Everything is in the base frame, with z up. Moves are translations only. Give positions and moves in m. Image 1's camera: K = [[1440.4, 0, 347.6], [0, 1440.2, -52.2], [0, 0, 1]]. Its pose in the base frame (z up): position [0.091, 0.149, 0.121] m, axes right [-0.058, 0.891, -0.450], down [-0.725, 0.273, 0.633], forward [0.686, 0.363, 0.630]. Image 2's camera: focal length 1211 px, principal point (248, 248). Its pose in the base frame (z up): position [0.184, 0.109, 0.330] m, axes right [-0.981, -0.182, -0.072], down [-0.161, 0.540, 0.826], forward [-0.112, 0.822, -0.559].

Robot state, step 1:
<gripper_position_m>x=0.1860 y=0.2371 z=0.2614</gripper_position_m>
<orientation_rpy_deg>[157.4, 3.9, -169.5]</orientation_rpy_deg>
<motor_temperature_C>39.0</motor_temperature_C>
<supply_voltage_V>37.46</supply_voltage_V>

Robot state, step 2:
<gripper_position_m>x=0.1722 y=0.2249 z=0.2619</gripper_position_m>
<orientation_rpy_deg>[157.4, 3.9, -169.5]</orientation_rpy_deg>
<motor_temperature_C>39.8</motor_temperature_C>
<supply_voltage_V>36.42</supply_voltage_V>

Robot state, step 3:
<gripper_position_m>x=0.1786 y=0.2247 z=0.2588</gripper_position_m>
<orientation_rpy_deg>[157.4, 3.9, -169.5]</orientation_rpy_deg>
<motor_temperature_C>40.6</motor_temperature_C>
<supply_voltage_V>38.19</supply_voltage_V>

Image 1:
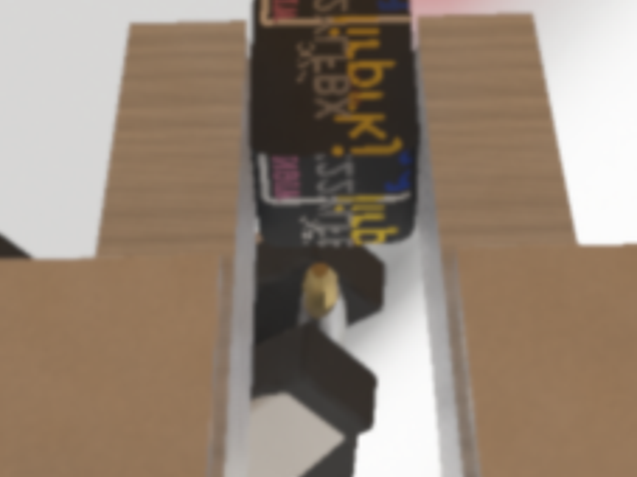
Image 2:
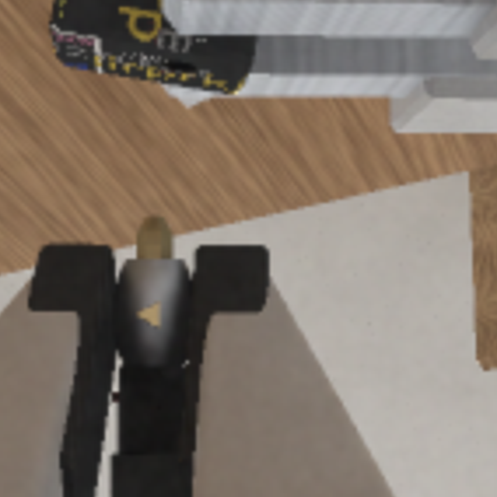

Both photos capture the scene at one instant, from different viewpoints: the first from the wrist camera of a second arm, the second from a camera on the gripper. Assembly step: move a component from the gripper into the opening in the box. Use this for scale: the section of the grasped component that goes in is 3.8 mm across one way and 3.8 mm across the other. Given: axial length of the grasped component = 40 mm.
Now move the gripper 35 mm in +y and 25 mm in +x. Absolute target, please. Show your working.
Now at x=0.1786 y=0.2247 z=0.2588
Move by x=0.0250 y=0.0350 z=0.0000
x: 0.1786 + 0.0250 = 0.2036
y: 0.2247 + 0.0350 = 0.2597
z: 0.2588 + 0.0000 = 0.2588
=> x=0.2036 y=0.2597 z=0.2588
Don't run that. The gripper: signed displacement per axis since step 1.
x=-0.0074 y=-0.0124 z=-0.0026
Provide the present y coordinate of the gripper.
0.2247
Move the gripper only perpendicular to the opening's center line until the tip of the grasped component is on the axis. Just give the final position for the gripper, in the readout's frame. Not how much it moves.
x=0.1786 y=0.2256 z=0.2583
